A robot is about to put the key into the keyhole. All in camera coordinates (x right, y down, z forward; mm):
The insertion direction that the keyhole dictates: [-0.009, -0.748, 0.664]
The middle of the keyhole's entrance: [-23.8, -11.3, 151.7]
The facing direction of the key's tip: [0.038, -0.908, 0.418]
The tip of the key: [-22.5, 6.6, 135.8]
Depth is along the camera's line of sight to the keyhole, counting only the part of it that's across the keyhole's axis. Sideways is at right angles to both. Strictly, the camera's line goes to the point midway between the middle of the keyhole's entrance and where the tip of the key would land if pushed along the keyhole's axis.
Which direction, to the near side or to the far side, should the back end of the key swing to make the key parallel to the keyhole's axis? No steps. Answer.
Near side
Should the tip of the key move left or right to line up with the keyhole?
Left
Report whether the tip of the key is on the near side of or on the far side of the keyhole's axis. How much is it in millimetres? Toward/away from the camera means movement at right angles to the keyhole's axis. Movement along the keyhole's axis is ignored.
0.3 mm to the near side
